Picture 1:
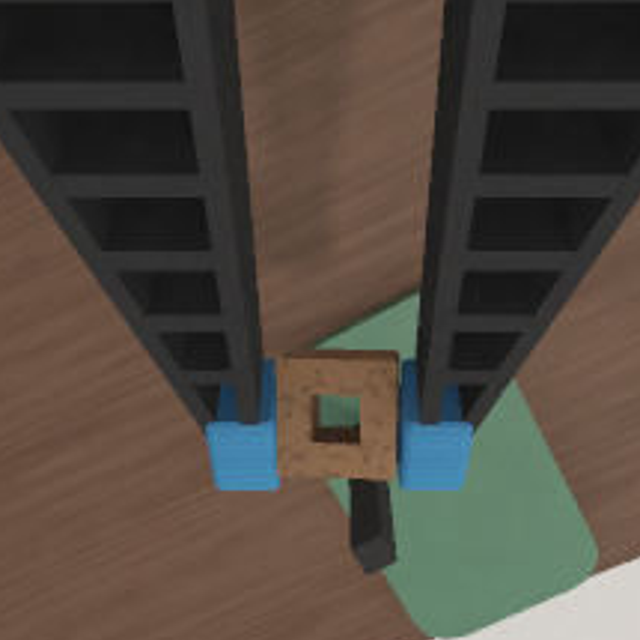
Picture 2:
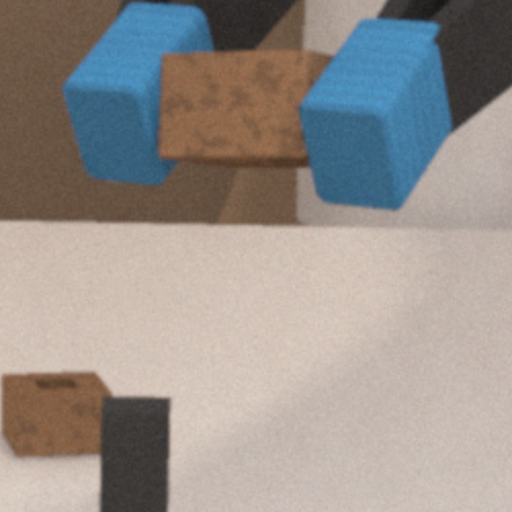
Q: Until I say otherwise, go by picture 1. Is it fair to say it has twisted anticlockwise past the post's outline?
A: No

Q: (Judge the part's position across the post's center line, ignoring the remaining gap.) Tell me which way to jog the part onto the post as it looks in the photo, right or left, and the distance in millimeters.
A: Right, 4.0 millimeters

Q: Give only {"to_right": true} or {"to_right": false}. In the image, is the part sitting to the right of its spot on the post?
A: {"to_right": false}

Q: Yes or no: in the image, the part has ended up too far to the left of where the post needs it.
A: Yes

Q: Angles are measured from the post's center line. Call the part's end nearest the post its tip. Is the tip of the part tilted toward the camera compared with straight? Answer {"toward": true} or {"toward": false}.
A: {"toward": false}

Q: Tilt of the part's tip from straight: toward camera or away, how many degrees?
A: Away, 11°

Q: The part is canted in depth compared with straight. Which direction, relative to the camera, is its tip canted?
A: Away from the camera

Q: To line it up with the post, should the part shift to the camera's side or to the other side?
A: the other side

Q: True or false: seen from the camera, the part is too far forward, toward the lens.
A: True

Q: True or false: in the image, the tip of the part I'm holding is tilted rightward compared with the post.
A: True
